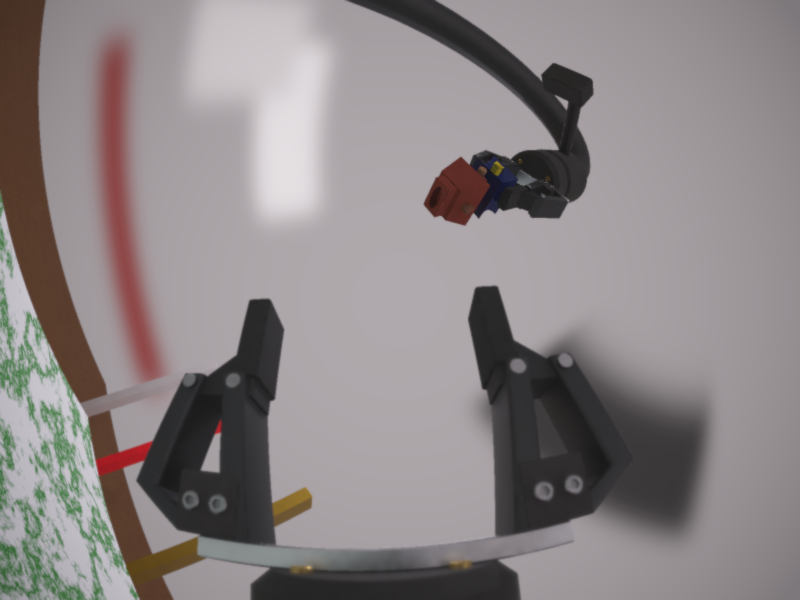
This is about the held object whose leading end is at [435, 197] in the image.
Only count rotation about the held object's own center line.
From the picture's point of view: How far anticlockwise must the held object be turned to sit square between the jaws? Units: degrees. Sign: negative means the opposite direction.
11
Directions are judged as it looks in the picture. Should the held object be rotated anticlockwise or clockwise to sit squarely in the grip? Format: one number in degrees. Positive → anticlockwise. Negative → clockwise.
11
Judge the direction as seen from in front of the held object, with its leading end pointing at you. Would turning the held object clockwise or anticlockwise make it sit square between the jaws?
anticlockwise
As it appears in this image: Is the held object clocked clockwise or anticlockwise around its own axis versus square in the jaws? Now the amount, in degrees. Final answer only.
11° clockwise
